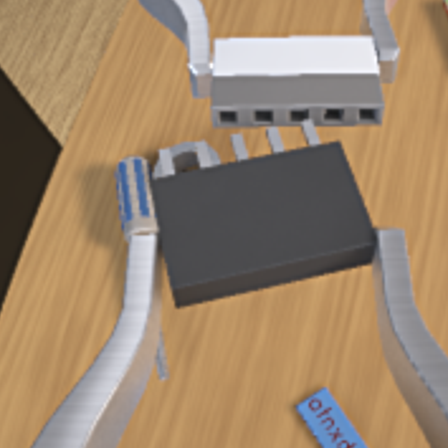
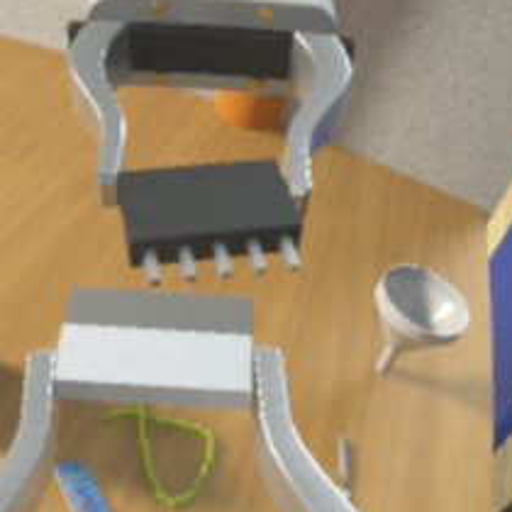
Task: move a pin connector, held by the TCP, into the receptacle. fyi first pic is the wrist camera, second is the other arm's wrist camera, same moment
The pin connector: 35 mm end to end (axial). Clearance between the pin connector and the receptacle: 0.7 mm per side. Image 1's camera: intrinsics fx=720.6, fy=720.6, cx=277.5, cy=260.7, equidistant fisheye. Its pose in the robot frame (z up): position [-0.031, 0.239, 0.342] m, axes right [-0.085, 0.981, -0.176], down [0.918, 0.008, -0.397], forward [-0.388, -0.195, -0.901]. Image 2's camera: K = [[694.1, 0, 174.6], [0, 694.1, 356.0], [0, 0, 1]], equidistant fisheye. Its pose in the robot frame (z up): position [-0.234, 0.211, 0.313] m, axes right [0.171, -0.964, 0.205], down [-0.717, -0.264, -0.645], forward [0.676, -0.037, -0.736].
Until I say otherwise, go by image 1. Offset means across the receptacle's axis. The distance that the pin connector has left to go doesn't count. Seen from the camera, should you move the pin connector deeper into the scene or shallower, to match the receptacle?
Deeper
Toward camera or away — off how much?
1.5 mm toward the camera.
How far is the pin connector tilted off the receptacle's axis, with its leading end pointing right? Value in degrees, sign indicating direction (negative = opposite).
-13
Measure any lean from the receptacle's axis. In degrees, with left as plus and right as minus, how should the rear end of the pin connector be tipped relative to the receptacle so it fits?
+13°
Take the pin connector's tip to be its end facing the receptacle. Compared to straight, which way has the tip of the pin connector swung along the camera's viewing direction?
Toward the camera
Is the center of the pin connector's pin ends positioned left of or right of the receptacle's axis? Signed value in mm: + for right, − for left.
-13.9
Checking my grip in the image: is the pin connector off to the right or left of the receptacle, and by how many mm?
Left, 13.9 mm
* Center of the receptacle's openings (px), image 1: (297,116)
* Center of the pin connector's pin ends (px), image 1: (236,137)
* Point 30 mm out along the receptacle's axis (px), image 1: (304,224)
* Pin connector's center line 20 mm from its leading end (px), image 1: (257,211)
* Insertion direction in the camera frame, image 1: [-0.03, -0.85, 0.53]
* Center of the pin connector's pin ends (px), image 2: (226,275)
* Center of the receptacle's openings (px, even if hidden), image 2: (161,300)
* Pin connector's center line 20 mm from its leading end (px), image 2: (208,216)
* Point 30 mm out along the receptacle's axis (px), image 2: (170,205)
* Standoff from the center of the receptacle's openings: 7.3 mm
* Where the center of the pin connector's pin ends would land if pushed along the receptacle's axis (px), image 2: (225,300)
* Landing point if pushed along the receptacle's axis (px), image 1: (236,113)
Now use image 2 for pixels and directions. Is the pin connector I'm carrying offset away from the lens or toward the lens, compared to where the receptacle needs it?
It's offset toward the lens.
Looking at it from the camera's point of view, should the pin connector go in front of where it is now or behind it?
behind
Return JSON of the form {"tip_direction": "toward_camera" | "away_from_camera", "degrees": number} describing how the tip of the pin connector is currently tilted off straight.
{"tip_direction": "toward_camera", "degrees": 3}
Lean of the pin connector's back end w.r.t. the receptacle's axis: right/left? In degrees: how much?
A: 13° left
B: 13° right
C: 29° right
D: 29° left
A
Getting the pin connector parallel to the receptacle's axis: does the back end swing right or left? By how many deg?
13° right
